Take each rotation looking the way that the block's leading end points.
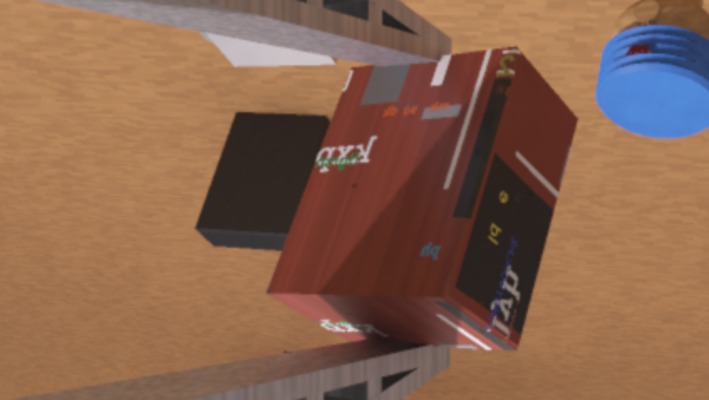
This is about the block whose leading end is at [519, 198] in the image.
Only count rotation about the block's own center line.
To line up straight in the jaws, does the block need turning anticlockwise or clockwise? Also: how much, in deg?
Clockwise, 28.1°

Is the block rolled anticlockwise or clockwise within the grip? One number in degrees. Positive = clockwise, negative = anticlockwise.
-28.1
